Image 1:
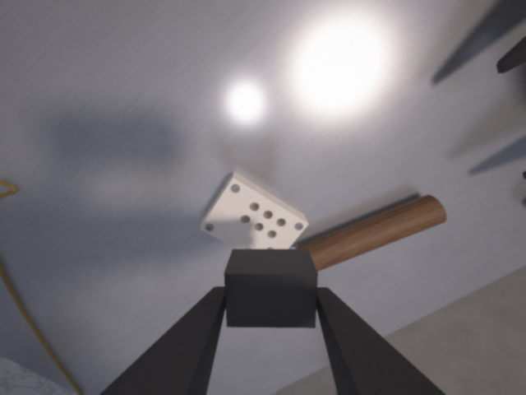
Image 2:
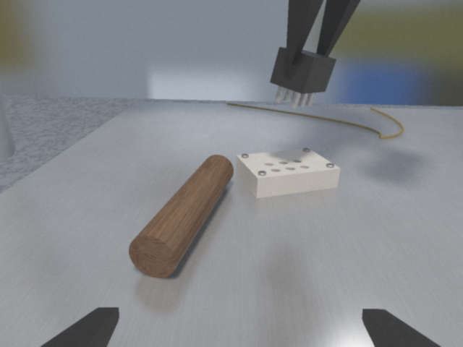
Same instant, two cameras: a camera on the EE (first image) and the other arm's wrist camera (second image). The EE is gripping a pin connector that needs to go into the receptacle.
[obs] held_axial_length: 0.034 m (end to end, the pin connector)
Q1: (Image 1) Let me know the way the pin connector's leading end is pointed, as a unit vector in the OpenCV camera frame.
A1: [0.02, -0.21, 0.98]
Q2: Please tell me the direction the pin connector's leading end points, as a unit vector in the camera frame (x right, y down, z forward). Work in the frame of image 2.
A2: [-0.21, 0.87, 0.45]
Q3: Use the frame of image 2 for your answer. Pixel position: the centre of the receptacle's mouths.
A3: [286, 165]
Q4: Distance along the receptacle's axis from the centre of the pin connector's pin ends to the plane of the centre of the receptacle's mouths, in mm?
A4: 47 mm
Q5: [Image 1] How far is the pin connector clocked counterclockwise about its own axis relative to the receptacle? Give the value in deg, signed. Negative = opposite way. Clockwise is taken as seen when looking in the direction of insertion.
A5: 35
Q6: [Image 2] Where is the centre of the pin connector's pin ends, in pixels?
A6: [293, 103]
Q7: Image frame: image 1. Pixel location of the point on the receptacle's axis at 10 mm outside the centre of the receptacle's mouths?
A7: [264, 228]
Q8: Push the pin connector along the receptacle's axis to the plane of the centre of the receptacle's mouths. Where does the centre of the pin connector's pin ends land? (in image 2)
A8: [287, 165]
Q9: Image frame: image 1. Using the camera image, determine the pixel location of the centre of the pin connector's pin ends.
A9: [270, 261]
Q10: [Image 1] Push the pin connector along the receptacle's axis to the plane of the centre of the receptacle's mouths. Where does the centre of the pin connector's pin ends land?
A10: [263, 220]
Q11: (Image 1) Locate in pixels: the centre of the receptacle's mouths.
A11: [263, 221]
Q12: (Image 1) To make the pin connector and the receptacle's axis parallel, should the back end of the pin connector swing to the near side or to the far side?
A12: Far side
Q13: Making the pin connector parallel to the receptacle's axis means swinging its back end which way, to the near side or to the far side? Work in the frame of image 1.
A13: Far side
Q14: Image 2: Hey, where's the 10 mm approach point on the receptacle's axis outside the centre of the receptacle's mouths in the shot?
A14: [287, 152]
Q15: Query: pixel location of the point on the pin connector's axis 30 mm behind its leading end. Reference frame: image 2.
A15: [307, 59]
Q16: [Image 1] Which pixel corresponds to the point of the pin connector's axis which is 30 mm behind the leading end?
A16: [270, 295]
